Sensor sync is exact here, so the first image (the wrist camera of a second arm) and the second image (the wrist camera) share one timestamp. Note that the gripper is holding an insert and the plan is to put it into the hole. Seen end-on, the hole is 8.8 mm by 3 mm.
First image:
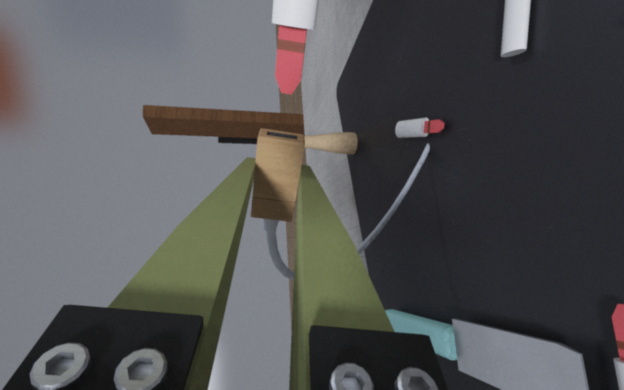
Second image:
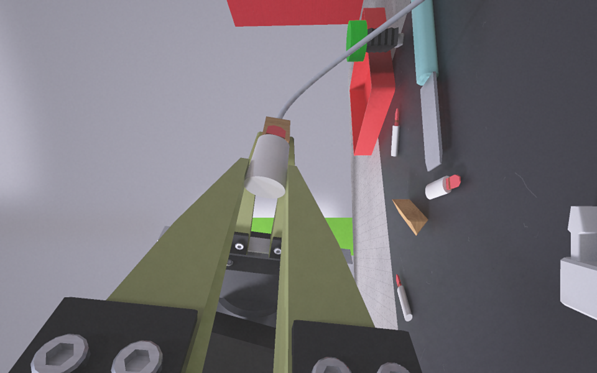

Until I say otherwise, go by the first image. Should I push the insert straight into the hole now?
Not yet. Roll the insert 6° anticlockwise, as seen from its back end. Shift the insert 13 mm nearer to the camera. Then slide it straight in.
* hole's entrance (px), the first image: [282, 135]
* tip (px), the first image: [286, 93]
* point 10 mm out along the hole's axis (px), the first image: [286, 100]
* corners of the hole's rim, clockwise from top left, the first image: [267, 131], [297, 135], [297, 139], [266, 134]
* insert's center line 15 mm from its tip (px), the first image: [292, 40]
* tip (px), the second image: [277, 127]
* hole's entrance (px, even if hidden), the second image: [274, 145]
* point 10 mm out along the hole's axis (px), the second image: [273, 154]
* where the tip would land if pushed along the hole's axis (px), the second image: [278, 119]
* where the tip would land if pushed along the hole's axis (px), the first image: [283, 121]
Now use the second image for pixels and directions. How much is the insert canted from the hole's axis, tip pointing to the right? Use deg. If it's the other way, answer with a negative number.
2
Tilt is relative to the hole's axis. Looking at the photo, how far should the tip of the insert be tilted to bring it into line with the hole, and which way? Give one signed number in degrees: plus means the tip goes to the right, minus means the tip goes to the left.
-2°
